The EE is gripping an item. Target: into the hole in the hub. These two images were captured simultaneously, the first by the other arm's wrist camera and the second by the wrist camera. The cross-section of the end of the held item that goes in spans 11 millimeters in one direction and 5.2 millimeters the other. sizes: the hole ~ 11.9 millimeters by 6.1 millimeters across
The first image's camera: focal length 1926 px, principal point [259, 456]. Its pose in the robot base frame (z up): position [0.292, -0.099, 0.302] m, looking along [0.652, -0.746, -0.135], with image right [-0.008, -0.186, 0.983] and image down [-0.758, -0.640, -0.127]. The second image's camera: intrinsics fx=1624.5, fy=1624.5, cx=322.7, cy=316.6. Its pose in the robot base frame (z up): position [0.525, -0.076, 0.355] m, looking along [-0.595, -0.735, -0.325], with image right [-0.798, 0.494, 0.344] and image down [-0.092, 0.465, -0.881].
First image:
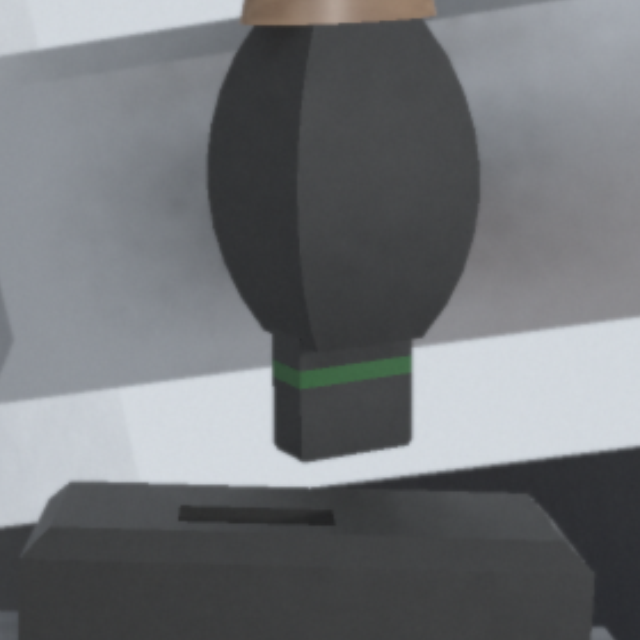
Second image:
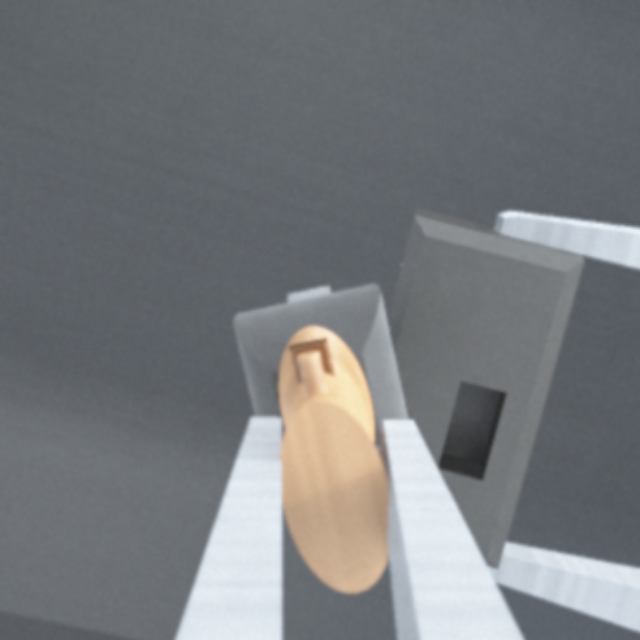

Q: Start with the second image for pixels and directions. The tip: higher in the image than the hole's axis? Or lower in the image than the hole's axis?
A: Higher
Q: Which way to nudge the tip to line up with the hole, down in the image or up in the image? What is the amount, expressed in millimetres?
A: Down, 13.0 mm
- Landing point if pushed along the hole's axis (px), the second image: [319, 328]
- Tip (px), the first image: [343, 447]
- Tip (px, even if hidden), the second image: [318, 330]
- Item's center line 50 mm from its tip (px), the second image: [330, 445]
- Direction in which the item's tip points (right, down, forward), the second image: [-0.03, -0.21, 0.98]
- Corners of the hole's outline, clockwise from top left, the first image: [180, 505], [332, 509], [335, 525], [177, 521]
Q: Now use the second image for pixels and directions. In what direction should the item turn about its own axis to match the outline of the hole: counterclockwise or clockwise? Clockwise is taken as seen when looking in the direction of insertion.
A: Clockwise
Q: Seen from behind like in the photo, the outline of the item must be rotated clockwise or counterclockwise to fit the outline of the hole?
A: clockwise
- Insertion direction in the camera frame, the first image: [-0.03, 0.98, 0.17]
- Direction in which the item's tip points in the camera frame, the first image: [0.02, 0.96, 0.29]
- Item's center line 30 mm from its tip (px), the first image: [339, 103]
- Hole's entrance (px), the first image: [256, 515]
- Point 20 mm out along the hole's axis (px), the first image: [264, 254]
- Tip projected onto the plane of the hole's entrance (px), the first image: [342, 466]
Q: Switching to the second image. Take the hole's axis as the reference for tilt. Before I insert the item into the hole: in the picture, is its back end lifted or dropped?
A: Dropped
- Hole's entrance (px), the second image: [472, 431]
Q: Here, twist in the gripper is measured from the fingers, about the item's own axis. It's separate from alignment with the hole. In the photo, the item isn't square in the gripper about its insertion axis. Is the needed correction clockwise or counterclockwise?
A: Clockwise
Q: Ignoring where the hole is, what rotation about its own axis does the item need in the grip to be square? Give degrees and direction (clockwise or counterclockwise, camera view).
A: 14.0° clockwise
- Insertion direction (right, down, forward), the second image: [0.07, -0.13, 0.99]
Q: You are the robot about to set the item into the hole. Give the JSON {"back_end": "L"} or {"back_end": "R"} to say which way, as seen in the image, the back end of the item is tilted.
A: {"back_end": "R"}
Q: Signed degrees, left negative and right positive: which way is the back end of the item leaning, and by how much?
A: +5.7°
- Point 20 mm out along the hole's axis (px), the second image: [475, 466]
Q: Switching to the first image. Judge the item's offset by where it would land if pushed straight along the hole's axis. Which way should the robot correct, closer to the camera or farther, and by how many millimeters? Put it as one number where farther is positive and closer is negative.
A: -22.5 mm
